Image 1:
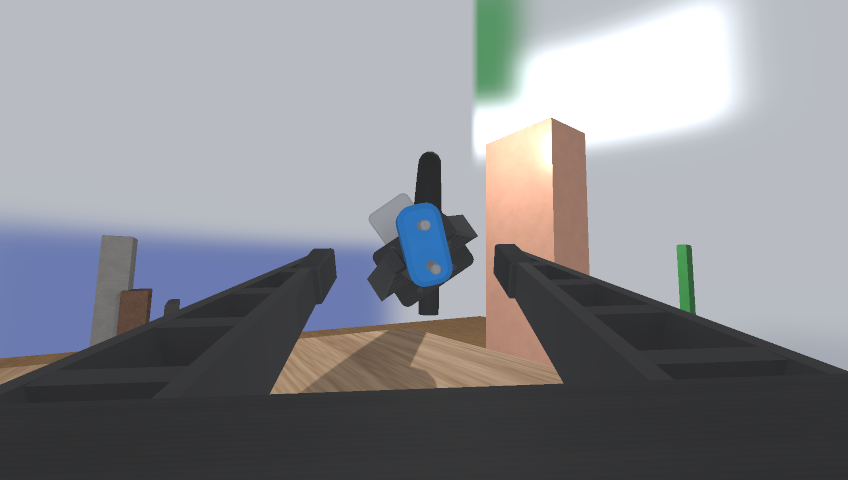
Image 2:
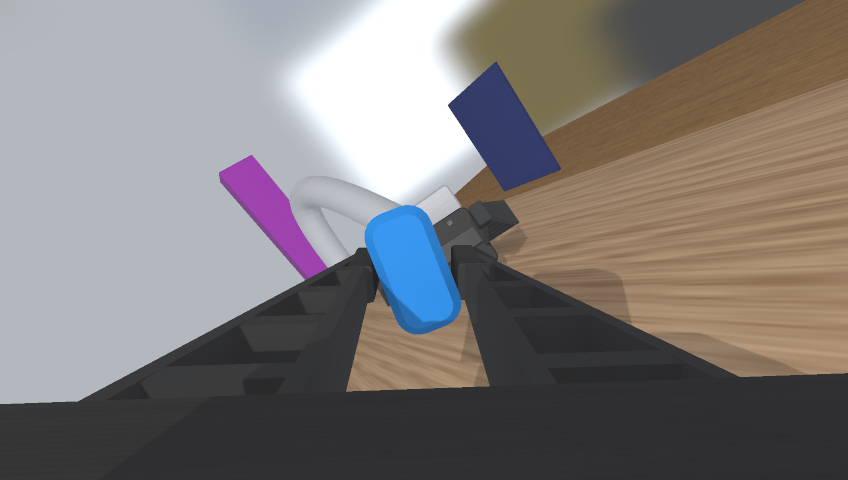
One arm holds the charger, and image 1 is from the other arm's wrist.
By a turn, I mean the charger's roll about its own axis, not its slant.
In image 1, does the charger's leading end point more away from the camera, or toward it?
Toward
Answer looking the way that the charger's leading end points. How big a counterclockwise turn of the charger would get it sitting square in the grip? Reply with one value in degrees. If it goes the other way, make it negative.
-20
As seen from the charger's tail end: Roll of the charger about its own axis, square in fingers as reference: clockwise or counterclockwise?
Counterclockwise
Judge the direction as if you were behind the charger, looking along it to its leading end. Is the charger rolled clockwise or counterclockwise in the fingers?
Counterclockwise
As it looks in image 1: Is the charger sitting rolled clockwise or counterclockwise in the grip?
Clockwise
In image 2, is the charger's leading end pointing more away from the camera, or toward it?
Away
